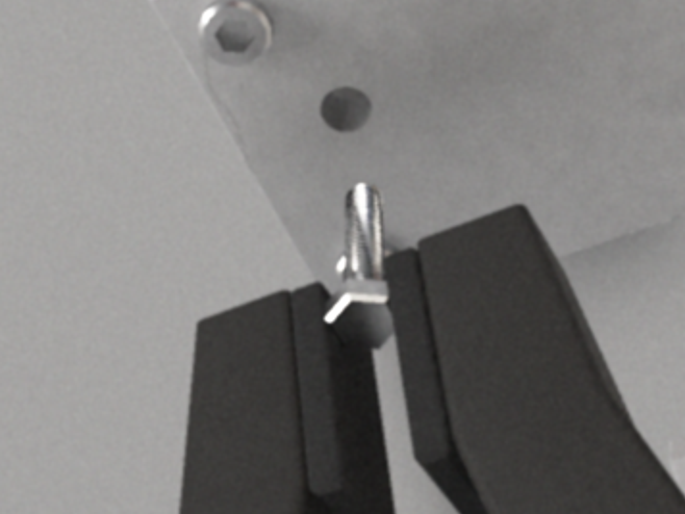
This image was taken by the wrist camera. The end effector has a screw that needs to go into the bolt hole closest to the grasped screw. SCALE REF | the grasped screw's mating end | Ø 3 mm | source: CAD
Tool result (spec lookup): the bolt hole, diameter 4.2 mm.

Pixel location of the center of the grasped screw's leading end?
x=364, y=198

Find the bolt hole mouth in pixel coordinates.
x=346, y=109

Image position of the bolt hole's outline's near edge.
x=348, y=87

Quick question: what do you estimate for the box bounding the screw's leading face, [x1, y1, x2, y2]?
[345, 182, 383, 214]

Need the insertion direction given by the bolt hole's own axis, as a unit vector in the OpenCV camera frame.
[0.20, -0.54, 0.82]

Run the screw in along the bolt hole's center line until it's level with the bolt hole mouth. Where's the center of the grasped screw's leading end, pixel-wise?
x=367, y=148

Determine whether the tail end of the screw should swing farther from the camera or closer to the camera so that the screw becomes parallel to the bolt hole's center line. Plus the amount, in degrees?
0 degrees

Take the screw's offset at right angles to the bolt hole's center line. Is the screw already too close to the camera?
No

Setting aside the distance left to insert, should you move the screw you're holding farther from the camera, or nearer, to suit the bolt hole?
Nearer

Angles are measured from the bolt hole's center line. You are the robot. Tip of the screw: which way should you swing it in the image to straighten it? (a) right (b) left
a
